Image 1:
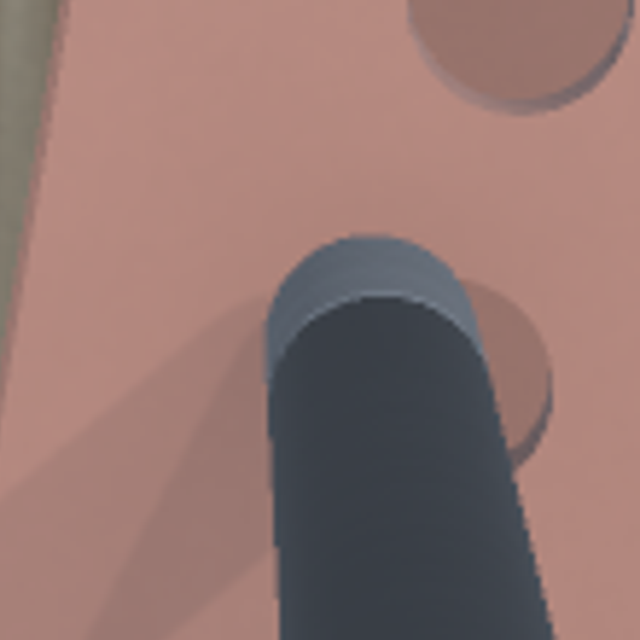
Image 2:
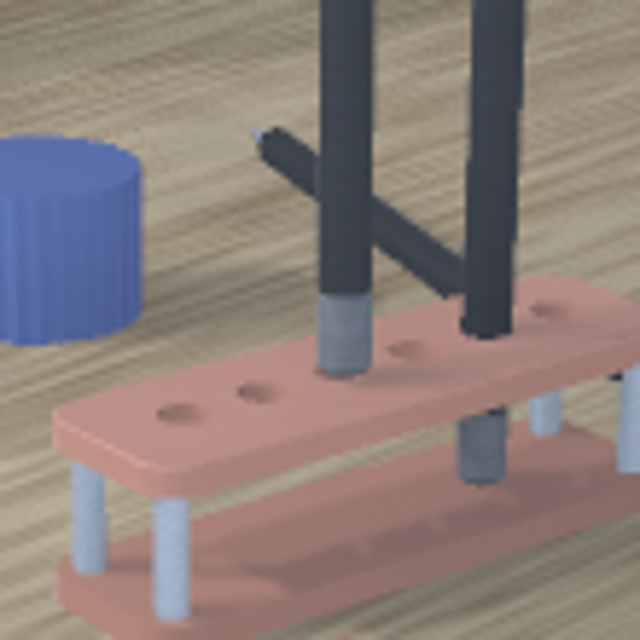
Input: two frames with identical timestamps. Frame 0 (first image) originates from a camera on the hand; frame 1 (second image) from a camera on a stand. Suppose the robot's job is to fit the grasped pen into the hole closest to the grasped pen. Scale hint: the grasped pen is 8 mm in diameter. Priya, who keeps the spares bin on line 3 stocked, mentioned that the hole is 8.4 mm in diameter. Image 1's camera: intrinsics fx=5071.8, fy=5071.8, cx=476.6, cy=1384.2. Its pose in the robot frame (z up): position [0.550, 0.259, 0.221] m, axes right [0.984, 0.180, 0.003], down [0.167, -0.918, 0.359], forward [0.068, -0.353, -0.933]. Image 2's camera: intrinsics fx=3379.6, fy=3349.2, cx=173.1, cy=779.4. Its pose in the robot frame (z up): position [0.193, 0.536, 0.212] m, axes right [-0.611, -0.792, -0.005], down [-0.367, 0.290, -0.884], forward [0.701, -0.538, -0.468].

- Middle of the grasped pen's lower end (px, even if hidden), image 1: [370, 337]
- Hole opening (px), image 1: [442, 389]
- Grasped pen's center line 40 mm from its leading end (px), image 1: [410, 607]
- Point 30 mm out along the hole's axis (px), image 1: [439, 554]
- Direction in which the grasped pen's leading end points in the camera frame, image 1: [-0.05, -0.39, 0.92]
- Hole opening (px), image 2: [340, 370]
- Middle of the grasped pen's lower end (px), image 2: [344, 371]
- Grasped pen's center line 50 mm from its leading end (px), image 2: [346, 37]
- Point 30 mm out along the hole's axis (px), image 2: [343, 178]
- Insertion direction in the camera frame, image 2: [0.01, 0.88, 0.47]
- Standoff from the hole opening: 1 mm
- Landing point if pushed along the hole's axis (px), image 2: [344, 378]
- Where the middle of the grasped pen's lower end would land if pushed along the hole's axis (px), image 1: [371, 331]

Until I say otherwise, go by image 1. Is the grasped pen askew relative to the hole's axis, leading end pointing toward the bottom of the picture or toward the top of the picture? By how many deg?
Up, 2°

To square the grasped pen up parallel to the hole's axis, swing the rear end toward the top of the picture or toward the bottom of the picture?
Up

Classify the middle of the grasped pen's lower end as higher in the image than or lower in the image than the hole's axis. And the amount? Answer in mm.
Higher, 2 mm

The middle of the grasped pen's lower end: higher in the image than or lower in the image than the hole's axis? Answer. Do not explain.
Higher

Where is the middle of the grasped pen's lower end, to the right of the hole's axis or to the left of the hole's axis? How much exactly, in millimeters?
Left, 3 mm

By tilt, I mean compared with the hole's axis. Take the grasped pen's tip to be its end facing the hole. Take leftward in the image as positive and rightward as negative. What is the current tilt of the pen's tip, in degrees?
3°

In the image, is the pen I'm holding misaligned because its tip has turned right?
No

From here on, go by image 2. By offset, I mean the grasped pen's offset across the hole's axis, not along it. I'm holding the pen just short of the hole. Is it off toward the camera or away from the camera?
It's off toward the camera.

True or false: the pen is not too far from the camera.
True
